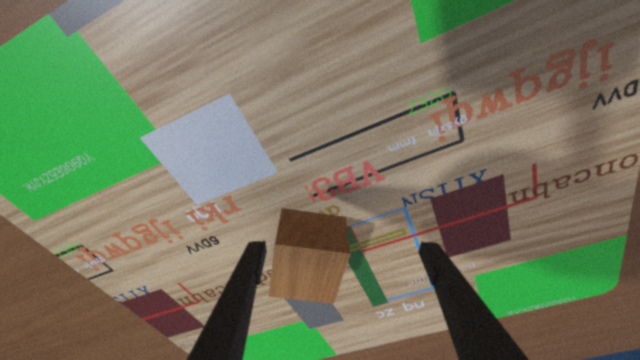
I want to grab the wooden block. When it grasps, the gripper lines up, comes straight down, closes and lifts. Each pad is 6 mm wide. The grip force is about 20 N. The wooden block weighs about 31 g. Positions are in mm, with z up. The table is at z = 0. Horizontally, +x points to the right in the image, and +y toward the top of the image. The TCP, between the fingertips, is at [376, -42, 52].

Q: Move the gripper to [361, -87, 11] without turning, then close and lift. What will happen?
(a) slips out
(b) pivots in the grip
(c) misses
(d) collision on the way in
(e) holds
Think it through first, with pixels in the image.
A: Open fingertips: [260, 250] and [360, 251]
Their height above the table: 11 mm
Way in: clear.
The fingers overlap it by 19 mm from their tips.
Width at the pads: 40 mm
Once gripped, the pads press on it about 10° from head-on.
Weight: about 31 g
Center of mass: [307, 255], 1 mm horizontally from the middle of where it's gripped
The pads can hold that.
Answer: e
